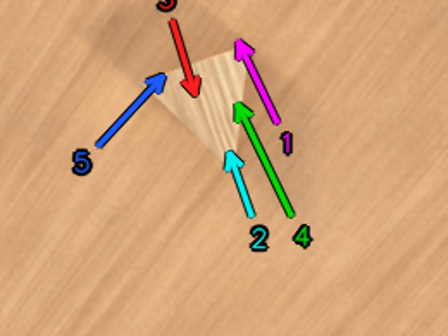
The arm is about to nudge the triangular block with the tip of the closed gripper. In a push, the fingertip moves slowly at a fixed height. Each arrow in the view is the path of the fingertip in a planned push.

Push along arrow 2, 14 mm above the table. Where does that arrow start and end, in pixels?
From (251, 215) to (229, 153)

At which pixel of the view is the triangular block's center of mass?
(210, 97)

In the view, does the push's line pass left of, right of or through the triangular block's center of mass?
Through it

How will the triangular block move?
It slides along with almost no turn.
